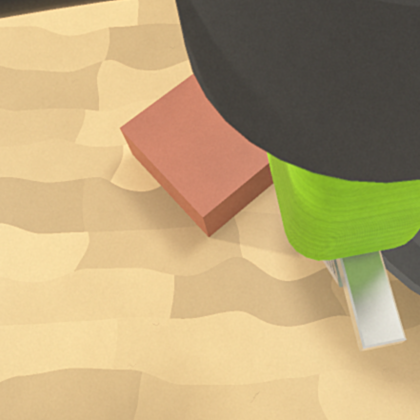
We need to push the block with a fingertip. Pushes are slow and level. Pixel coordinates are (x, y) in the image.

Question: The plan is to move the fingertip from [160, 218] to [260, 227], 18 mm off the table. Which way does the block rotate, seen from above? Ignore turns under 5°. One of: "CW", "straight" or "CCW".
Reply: CCW
